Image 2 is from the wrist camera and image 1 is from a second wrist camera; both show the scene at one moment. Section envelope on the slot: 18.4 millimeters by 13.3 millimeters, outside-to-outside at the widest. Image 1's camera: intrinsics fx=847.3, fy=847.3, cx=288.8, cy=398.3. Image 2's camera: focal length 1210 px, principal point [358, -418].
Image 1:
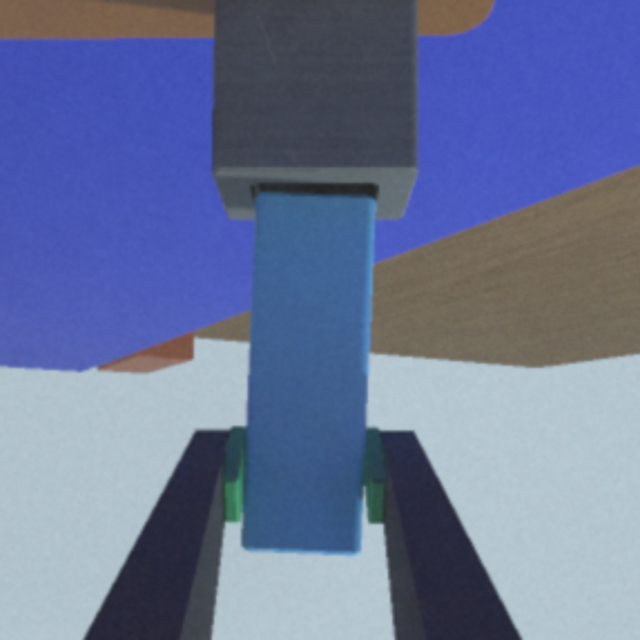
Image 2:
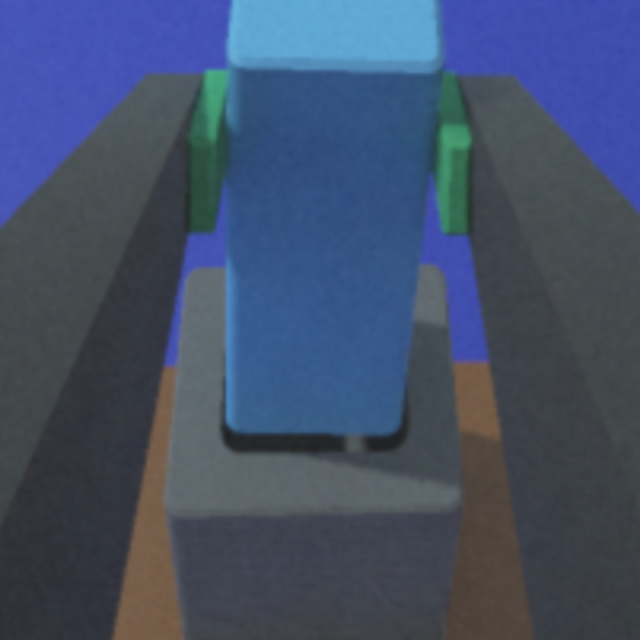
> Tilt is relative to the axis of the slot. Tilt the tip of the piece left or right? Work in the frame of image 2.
Right

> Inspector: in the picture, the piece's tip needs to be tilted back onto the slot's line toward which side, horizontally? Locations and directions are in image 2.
Right

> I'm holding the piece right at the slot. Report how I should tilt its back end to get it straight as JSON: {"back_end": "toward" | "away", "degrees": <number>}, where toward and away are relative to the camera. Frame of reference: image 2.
{"back_end": "toward", "degrees": 3.7}

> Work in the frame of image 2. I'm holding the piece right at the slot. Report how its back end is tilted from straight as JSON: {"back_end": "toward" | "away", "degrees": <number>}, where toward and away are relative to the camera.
{"back_end": "away", "degrees": 3.7}
